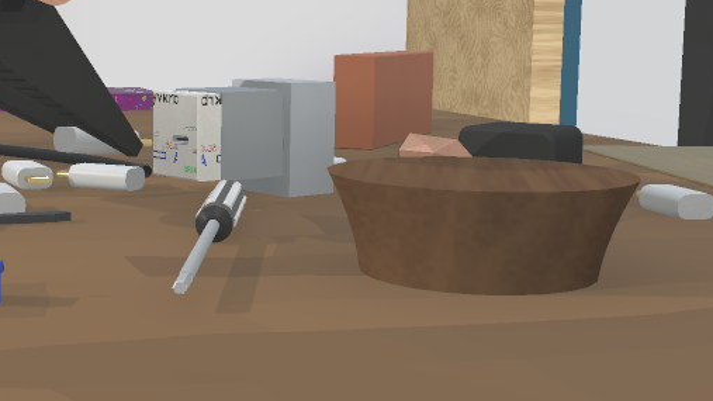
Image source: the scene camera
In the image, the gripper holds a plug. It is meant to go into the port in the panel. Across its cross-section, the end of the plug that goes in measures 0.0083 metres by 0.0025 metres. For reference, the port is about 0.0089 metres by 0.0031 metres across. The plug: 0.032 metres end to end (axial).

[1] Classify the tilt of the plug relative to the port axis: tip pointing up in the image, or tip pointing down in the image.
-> Down
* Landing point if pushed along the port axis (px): (175, 140)
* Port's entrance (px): (180, 139)
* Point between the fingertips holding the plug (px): (117, 148)
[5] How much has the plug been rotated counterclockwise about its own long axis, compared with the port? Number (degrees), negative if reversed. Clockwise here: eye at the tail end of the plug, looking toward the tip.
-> 1
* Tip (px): (145, 142)
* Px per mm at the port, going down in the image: 2.9
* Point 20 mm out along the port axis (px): (132, 142)
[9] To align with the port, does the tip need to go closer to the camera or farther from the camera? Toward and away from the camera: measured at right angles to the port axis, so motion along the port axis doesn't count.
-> Closer
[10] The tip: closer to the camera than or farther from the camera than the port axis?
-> Farther
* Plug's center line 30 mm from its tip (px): (69, 139)
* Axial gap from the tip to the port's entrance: 12.5 mm
